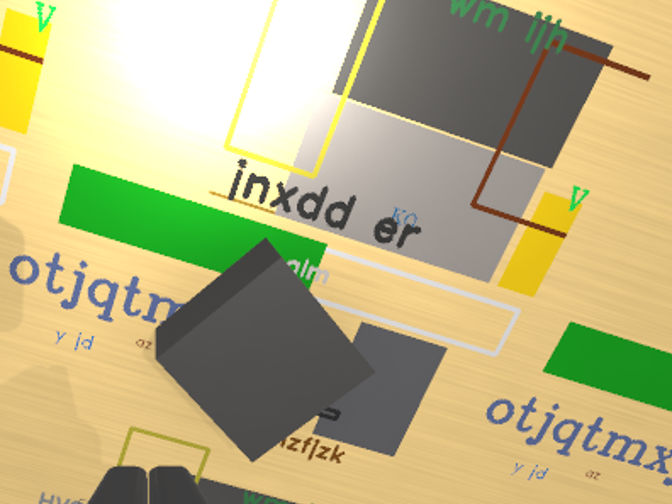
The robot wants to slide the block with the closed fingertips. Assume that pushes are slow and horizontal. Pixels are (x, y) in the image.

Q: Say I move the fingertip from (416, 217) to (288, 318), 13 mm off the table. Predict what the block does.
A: It slides along with almost no turn.
